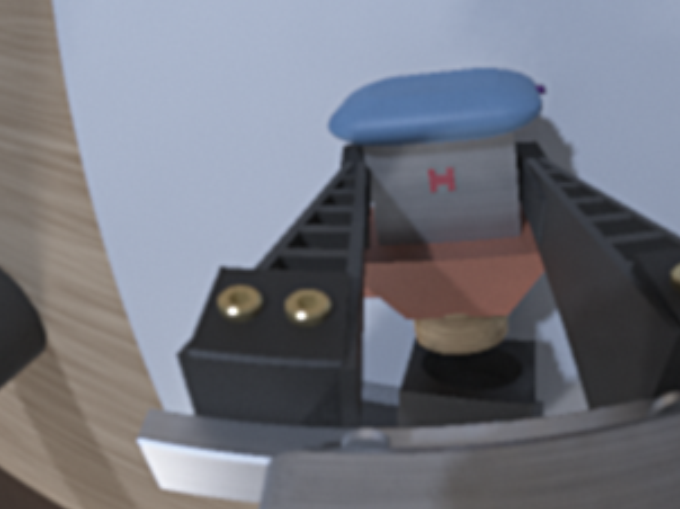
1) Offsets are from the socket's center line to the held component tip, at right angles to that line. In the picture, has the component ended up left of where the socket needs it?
Yes
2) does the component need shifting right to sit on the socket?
yes
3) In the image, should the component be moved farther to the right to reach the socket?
Yes
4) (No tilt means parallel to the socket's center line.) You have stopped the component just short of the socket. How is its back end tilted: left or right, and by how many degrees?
Left, 9°
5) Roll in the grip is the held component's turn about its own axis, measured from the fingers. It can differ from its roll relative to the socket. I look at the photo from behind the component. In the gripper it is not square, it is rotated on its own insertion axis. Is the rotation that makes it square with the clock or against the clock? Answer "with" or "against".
against
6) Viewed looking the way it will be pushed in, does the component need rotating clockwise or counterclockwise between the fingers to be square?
counterclockwise
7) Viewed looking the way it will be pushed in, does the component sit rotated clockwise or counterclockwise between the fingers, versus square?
clockwise
